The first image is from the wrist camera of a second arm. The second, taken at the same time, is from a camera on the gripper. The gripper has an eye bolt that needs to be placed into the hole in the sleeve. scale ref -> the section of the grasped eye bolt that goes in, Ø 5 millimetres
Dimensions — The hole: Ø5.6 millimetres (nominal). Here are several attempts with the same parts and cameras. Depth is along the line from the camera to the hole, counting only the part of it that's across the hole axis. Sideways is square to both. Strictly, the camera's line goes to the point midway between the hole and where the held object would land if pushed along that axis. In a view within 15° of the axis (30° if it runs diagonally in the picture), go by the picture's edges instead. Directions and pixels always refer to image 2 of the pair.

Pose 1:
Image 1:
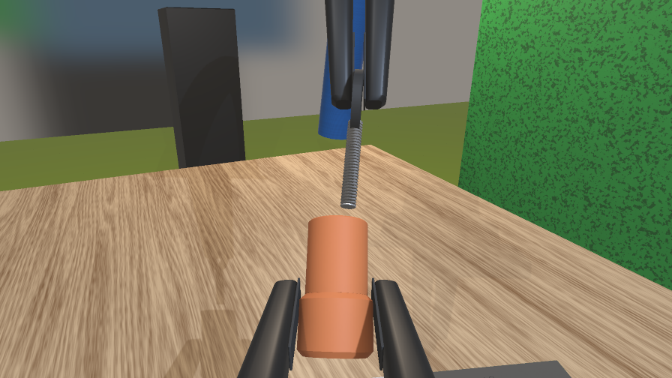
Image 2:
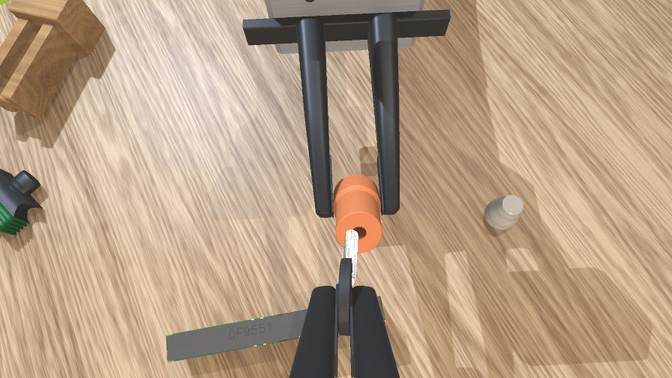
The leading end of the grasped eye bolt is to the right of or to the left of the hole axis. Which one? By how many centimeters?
Left, 0.29 cm
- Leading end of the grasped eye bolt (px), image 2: (351, 235)

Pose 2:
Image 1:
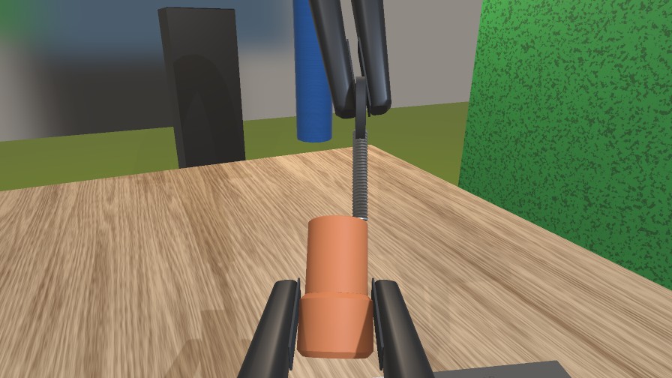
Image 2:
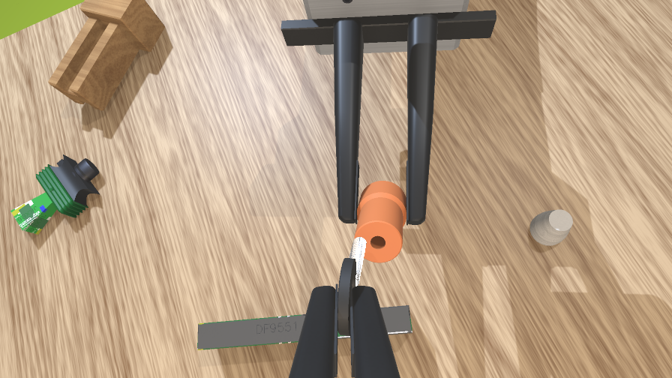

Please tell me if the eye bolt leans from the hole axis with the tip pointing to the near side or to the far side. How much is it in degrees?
Far side, 5°

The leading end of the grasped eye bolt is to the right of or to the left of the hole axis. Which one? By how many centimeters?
Left, 0.66 cm
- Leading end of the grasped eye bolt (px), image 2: (359, 242)

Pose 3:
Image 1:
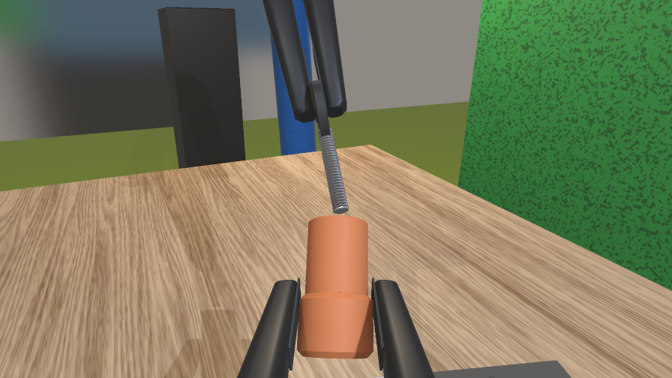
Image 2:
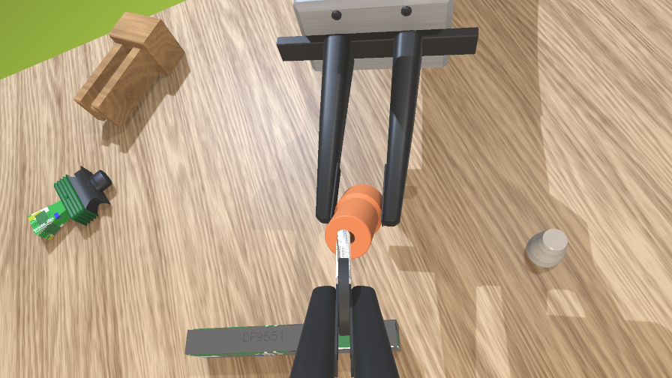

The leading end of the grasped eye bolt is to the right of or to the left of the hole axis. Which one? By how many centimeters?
Left, 0.18 cm
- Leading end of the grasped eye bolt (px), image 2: (343, 235)
